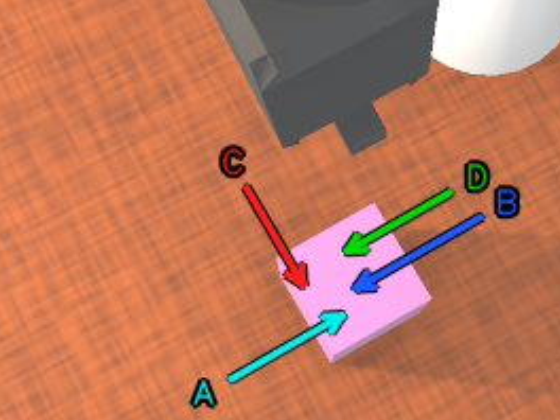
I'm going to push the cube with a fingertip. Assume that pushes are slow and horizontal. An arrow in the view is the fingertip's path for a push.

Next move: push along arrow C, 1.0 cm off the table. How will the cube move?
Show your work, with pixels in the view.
The push goes from (246, 187) to (303, 284).
In the view, it goes mostly down.
The center of mass is at (351, 286). Projected to the push's height, it's at (350, 291).
The push's line passes left of the center of mass.
Pushing down, left of the center of mass, turns it counterclockwise.
Answer: It slides, and turns counterclockwise by about 35° (seen from above).
